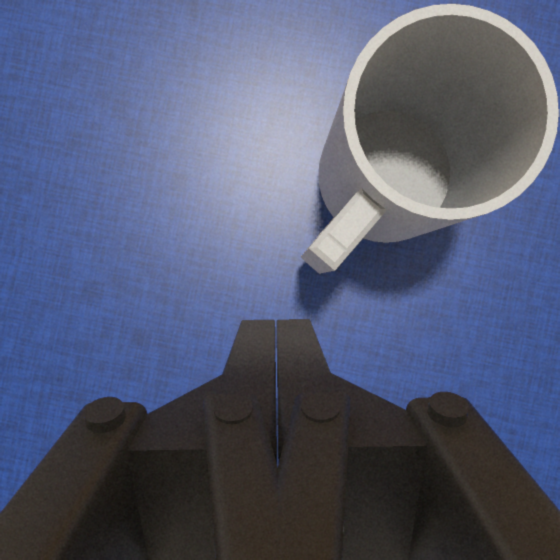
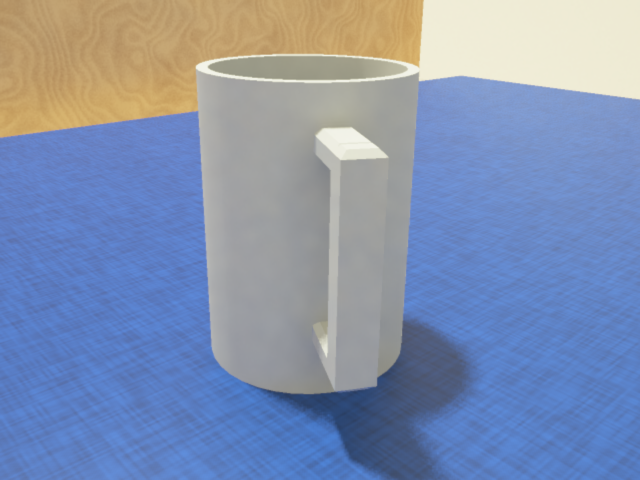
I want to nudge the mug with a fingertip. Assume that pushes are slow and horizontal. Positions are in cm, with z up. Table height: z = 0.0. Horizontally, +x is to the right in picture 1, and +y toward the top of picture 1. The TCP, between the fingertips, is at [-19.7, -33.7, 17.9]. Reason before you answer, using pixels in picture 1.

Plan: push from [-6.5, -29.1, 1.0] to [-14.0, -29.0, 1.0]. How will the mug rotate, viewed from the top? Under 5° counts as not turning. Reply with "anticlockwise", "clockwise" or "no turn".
Center of mass: [398, 164]
Path: [540, 220] to [390, 218]
Looking along the push, its line passes 1.9 cm left of the center of mass.
Pushing on the left turns it clockwise.
Answer: clockwise
